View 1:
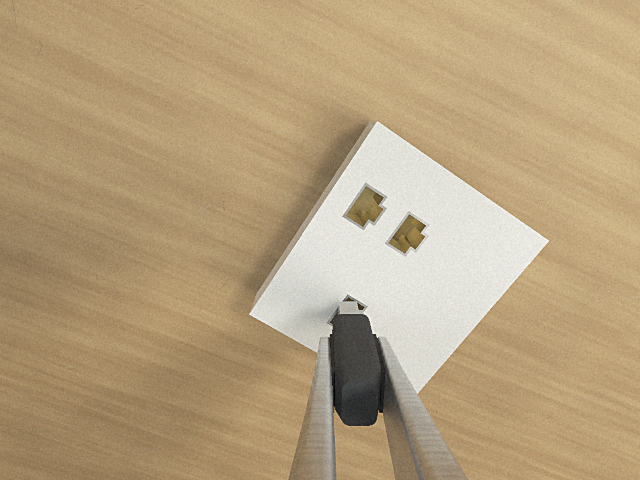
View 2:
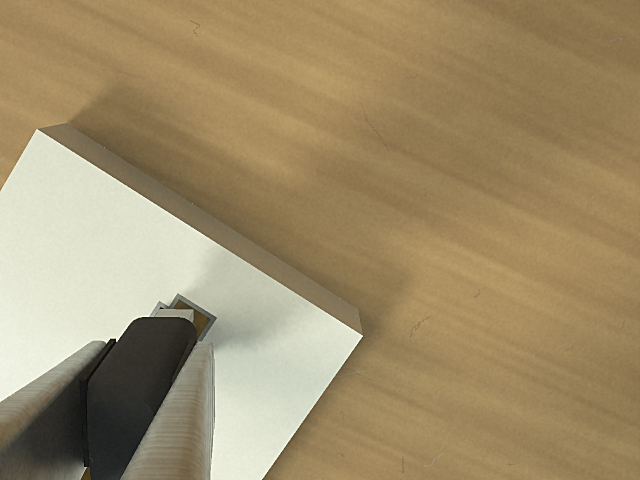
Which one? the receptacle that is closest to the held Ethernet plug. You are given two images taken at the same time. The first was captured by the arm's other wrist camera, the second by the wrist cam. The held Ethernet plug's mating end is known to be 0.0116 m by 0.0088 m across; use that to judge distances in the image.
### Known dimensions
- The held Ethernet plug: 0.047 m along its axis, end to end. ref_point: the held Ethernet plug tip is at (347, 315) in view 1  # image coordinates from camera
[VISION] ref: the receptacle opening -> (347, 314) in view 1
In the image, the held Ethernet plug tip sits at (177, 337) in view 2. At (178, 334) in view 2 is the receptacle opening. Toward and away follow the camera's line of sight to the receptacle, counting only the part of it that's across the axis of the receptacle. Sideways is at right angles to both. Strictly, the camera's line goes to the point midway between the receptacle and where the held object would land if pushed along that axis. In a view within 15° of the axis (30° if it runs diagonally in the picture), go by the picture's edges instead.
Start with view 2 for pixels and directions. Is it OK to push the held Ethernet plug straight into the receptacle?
No. Twist the held Ethernet plug 33 deg clockwise, as seen from its tail end. Then push it straight in.
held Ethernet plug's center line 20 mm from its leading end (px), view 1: (351, 345)
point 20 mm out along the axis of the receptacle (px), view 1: (351, 344)
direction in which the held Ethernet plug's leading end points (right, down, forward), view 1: [0.00, -0.30, 0.95]
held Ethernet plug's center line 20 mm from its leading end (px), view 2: (158, 374)
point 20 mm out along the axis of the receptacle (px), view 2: (160, 370)
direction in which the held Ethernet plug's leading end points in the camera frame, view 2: [0.00, -0.20, 0.98]
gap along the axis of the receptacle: 1.1 mm
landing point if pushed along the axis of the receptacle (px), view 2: (178, 335)
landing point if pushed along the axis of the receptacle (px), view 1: (347, 314)

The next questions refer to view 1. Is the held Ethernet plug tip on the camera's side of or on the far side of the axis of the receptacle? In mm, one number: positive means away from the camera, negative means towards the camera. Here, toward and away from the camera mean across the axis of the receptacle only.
-0.2
